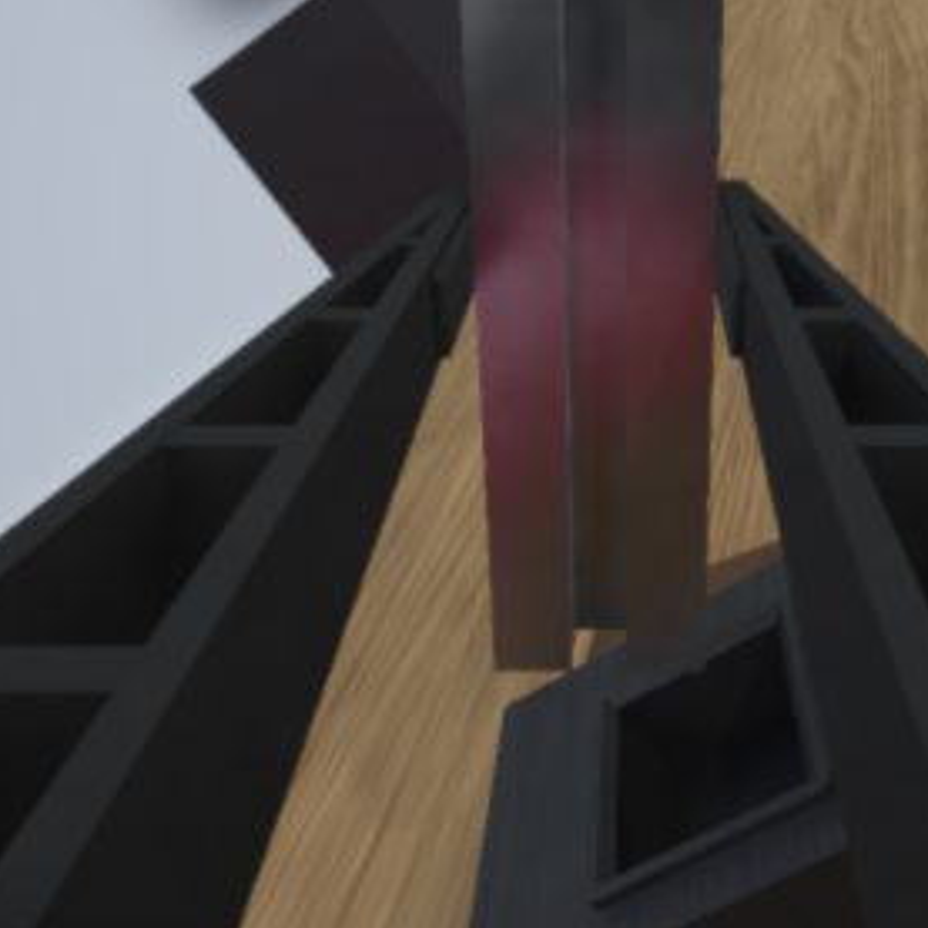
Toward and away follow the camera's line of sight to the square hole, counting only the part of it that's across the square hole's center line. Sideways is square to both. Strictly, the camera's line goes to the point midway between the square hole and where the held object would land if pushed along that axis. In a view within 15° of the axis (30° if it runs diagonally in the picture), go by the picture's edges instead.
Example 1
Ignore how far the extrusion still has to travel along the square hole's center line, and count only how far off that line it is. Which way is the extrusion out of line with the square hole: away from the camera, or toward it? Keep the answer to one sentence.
It is out of line away from the camera.

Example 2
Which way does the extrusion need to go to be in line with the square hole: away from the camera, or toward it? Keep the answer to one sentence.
It needs to go toward the camera.

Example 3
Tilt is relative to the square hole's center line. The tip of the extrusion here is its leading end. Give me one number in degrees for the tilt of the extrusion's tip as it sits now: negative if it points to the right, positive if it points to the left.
+29°

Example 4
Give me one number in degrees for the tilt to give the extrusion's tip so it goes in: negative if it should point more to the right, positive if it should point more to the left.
-29°

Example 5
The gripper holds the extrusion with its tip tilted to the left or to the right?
The tip is tilted to the left.

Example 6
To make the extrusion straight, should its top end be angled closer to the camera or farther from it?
It should be angled farther from the camera.
